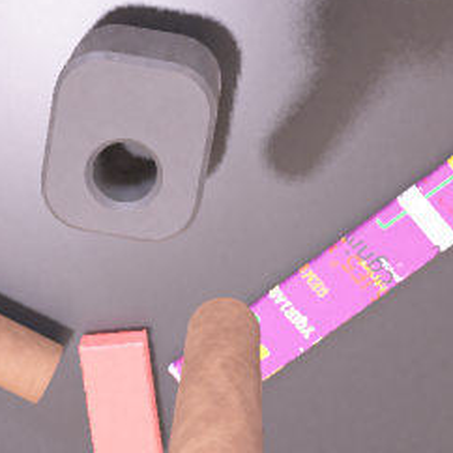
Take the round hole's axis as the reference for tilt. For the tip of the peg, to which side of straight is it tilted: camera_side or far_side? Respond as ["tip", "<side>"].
["tip", "far_side"]
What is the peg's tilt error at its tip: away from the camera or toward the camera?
The tip is off by 11° away from the camera.
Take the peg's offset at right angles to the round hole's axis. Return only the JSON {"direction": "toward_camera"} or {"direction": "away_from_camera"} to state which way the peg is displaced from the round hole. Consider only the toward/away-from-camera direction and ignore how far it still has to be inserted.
{"direction": "away_from_camera"}
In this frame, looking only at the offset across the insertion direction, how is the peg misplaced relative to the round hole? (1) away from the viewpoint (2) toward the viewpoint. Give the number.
1
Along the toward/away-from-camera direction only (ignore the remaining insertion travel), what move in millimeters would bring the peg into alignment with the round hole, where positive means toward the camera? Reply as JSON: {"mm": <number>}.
{"mm": 13.0}
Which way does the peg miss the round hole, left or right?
right
